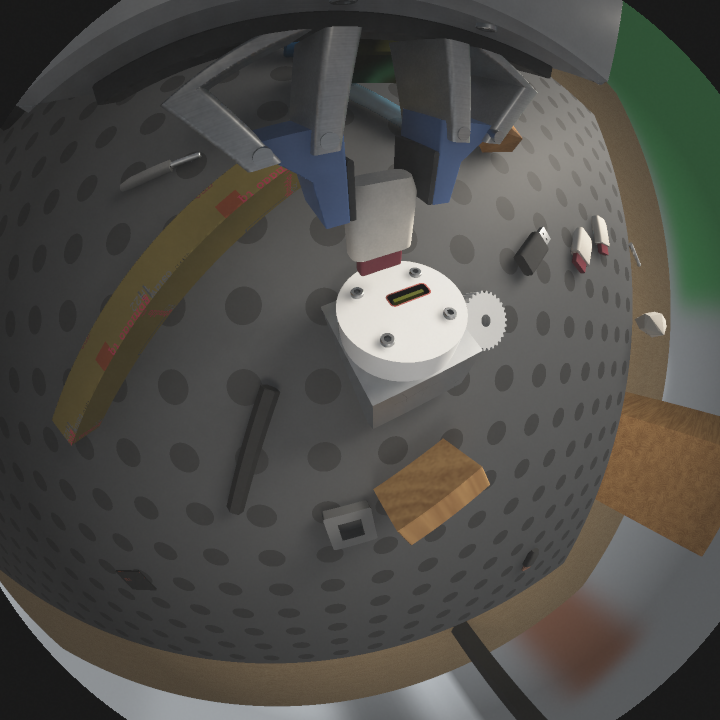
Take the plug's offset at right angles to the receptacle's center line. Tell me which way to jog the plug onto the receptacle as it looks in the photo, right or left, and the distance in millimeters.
Right, 13.2 millimeters
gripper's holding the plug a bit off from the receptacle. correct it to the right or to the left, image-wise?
to the right
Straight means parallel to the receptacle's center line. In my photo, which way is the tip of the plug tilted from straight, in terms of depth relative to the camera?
Away from the camera
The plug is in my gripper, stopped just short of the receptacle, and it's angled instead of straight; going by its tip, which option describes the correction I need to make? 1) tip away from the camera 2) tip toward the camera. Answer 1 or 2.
2
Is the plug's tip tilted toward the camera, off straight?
No.
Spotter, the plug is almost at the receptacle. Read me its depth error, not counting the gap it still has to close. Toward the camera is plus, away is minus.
-4.8 mm
